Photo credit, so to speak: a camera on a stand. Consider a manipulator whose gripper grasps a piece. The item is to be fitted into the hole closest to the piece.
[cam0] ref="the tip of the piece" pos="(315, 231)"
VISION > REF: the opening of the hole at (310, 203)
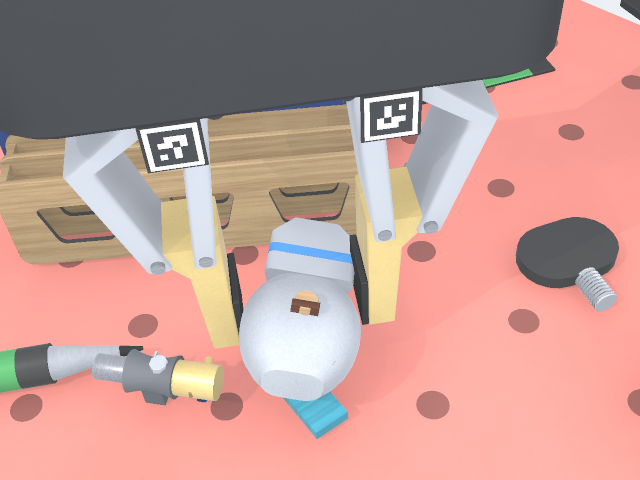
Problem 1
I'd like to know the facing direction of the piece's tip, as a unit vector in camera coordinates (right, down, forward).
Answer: [0.10, -0.70, 0.71]
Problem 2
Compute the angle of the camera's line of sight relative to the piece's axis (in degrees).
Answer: 44.5
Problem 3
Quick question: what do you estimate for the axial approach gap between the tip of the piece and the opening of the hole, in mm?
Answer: 20.1
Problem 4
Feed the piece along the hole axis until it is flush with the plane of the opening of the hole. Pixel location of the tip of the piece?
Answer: (312, 196)
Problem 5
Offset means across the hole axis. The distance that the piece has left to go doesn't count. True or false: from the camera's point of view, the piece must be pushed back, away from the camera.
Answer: True
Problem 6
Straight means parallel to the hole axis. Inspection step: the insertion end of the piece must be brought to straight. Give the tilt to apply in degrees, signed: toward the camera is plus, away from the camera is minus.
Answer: 2.5°
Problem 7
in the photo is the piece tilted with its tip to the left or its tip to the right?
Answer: right
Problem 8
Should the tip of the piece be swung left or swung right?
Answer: It should be swung left.
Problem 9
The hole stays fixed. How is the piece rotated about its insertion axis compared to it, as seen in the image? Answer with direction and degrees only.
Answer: clockwise 10.9 degrees
